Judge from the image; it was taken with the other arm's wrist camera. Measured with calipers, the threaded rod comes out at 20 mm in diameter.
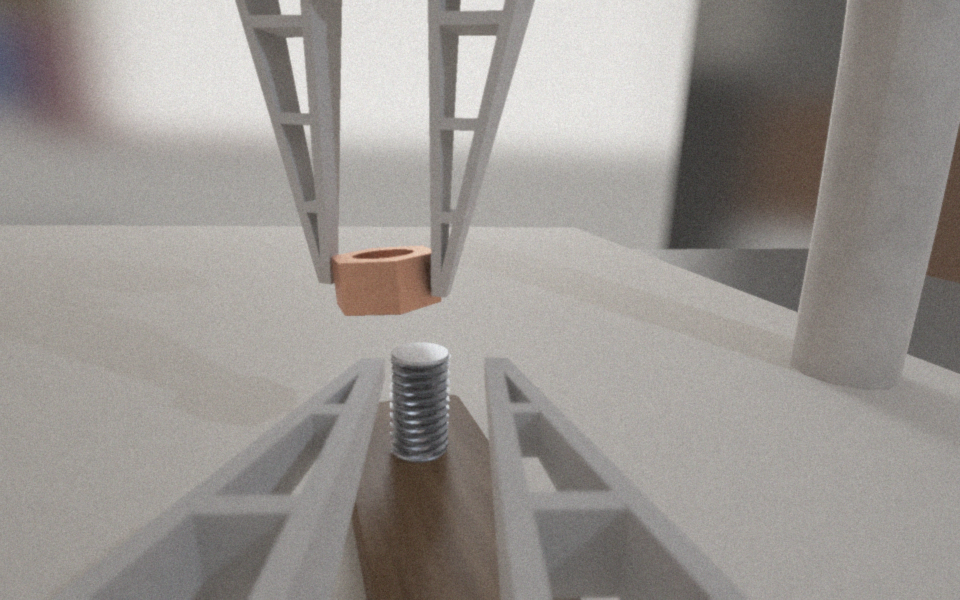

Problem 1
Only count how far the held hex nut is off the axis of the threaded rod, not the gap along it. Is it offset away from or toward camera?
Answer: Away

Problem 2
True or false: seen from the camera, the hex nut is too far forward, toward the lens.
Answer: False

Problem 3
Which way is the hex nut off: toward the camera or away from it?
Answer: Away from the camera, 13 mm.

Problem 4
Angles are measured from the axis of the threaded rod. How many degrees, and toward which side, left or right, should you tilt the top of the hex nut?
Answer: 6 degrees, right

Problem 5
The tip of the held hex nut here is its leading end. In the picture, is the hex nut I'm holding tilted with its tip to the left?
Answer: No

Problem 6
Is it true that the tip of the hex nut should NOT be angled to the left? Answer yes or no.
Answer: no

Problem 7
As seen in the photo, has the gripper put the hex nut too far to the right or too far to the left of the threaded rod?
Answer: It has put it too far to the left.

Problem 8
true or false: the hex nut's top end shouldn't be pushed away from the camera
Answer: true

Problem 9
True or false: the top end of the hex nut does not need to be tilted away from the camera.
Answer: True

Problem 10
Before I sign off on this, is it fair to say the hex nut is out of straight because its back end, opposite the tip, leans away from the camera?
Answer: Yes
